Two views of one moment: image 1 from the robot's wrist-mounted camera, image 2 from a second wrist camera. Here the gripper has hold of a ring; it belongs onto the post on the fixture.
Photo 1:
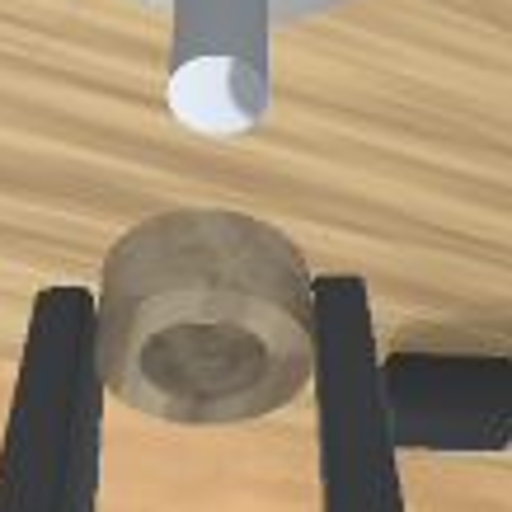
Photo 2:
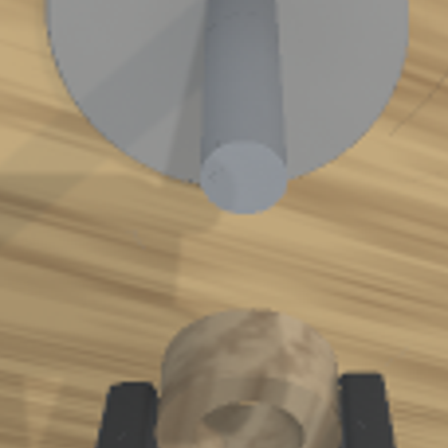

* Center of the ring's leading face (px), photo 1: x=206, y=281
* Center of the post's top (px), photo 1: x=217, y=96
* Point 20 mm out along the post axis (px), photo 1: x=214, y=181
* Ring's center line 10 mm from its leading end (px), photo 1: x=205, y=338
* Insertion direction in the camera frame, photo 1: [-0.02, -0.78, 0.63]
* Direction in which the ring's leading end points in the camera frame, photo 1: [-0.04, -0.77, 0.64]
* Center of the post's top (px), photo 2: x=244, y=179
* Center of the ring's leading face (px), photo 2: x=250, y=370
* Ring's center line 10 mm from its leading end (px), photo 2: x=249, y=418
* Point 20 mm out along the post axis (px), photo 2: x=245, y=247
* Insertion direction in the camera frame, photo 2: [-0.06, -0.76, 0.65]
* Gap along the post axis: 4.46 cm
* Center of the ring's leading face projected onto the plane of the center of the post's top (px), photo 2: x=247, y=201
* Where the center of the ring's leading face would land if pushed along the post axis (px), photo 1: x=214, y=71

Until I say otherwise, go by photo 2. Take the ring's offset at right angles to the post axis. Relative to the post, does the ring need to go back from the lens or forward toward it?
Forward toward the lens, 5.0 mm.

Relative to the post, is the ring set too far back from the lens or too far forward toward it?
Too far back from the lens, 5.0 mm.
